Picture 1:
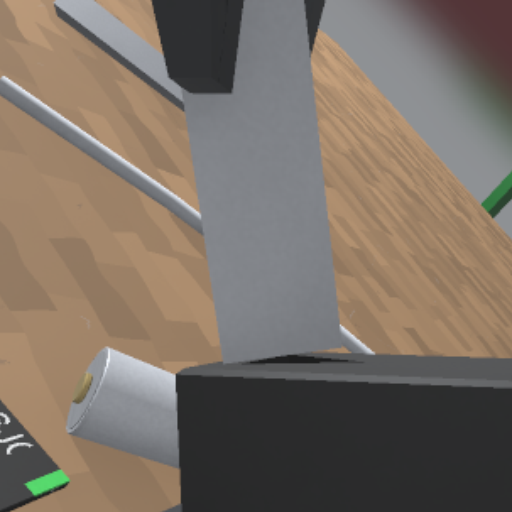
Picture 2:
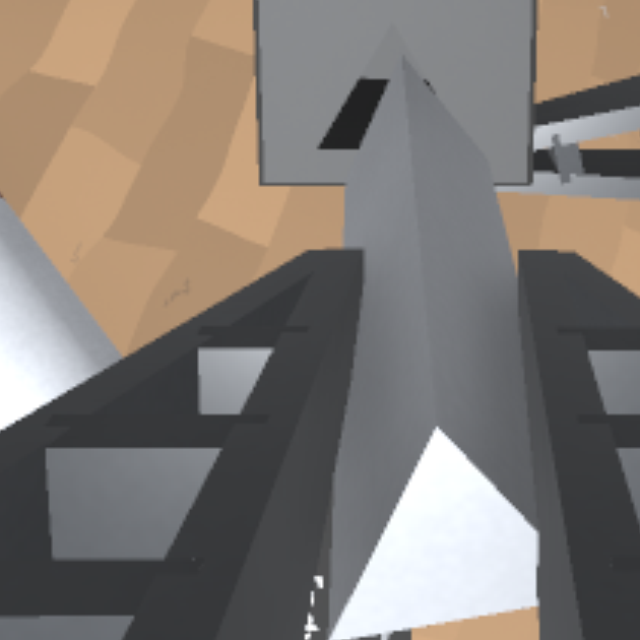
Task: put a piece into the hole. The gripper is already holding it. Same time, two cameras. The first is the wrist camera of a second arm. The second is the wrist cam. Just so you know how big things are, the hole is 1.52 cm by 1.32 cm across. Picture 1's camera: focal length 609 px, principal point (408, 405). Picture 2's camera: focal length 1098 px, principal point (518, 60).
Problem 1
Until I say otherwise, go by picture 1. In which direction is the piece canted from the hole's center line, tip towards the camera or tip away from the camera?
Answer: Away
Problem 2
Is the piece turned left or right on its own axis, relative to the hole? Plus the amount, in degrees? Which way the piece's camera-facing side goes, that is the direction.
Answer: Right, 7.2°
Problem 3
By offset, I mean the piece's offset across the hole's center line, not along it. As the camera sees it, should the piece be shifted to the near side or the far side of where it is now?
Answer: the far side
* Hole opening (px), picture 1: (298, 359)
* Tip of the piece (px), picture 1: (276, 352)
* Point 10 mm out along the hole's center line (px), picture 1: (297, 280)
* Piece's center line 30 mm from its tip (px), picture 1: (241, 93)
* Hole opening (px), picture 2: (392, 107)
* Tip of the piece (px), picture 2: (412, 131)
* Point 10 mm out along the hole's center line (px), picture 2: (388, 138)
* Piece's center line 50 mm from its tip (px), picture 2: (446, 472)
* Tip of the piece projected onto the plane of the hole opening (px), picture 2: (412, 128)
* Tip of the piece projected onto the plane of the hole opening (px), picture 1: (276, 360)
